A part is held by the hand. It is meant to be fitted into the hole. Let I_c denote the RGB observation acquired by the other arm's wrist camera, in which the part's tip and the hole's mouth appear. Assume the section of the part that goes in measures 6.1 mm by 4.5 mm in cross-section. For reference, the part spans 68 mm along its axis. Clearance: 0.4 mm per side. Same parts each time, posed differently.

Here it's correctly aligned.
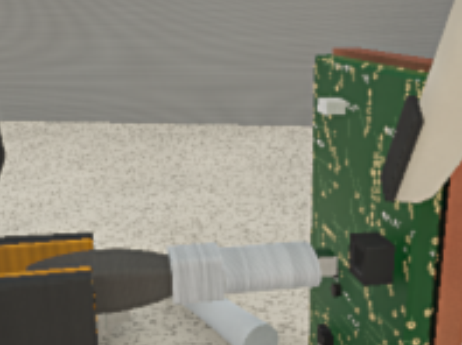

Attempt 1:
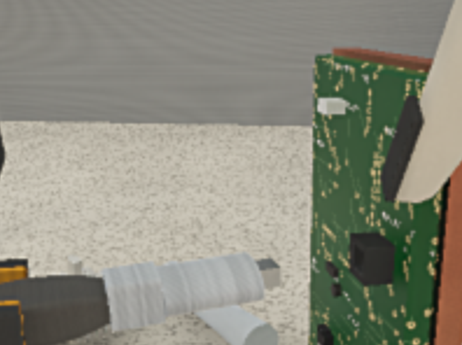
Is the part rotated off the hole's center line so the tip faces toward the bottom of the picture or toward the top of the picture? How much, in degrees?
up, 4°
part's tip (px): (276, 271)
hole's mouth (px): (357, 259)
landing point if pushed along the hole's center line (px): (364, 264)

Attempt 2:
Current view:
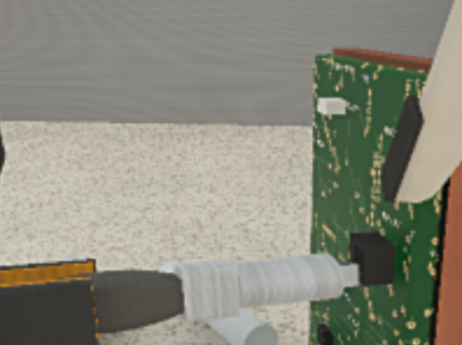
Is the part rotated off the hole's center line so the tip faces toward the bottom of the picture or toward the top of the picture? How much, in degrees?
up, 2°
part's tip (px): (352, 272)
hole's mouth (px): (357, 259)
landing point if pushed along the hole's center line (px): (376, 270)

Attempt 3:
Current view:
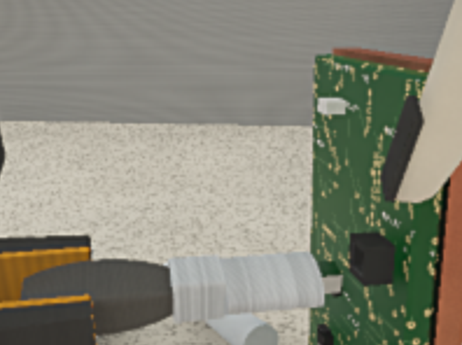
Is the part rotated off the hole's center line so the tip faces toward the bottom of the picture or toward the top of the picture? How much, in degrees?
0°
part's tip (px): (337, 276)
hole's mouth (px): (357, 259)
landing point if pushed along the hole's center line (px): (363, 273)

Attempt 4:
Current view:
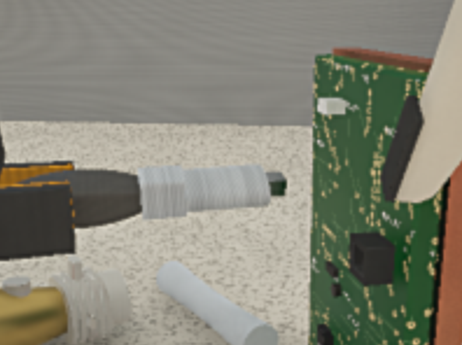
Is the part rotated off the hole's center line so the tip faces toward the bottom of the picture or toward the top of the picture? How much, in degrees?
0°
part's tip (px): (283, 183)
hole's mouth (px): (357, 259)
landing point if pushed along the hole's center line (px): (321, 180)

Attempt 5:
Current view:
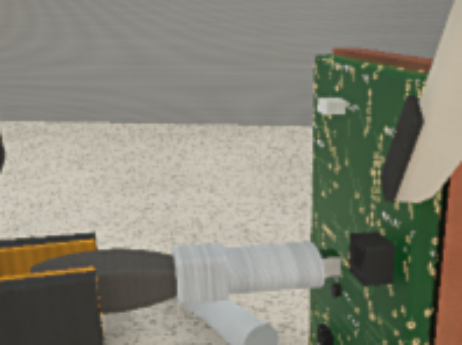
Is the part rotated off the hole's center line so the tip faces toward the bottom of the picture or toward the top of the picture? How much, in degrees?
0°
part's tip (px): (337, 261)
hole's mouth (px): (357, 259)
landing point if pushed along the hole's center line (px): (357, 260)

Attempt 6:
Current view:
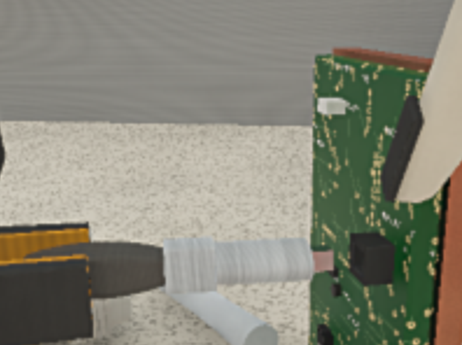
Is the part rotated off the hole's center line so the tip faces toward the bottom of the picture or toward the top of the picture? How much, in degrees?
down, 2°
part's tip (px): (330, 257)
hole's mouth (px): (357, 259)
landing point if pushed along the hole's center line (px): (359, 255)

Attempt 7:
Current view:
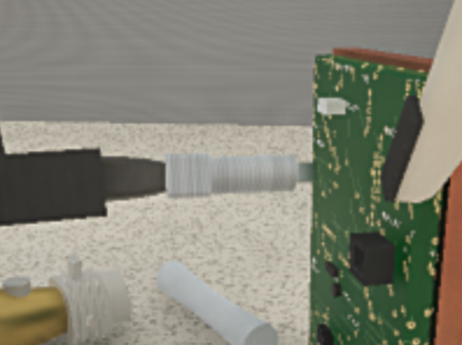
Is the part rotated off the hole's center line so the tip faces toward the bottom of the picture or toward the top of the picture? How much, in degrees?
down, 2°
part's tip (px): (314, 172)
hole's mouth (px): (357, 259)
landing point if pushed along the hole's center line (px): (327, 171)
